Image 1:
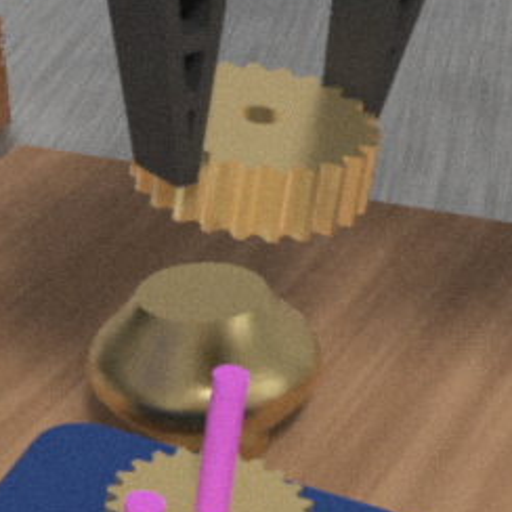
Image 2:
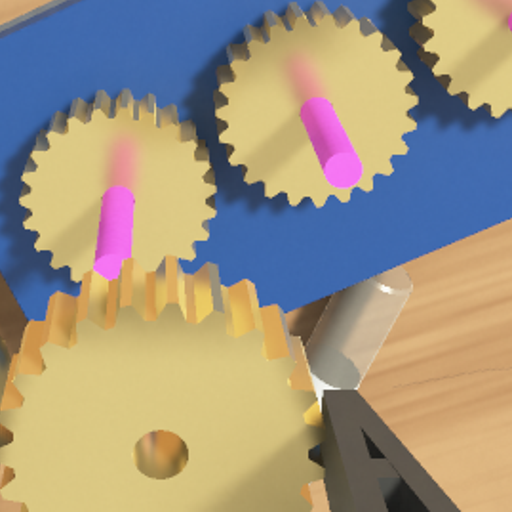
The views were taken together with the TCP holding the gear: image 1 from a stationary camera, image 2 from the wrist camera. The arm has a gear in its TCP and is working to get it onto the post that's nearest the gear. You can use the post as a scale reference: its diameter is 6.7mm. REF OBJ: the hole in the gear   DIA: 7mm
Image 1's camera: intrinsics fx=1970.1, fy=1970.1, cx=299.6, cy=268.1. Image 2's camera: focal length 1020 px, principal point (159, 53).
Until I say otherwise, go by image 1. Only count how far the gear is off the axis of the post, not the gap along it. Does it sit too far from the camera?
No.
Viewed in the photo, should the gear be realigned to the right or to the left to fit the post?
Right
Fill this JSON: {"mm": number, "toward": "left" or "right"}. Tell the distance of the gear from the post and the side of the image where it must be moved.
{"mm": 1.7, "toward": "right"}
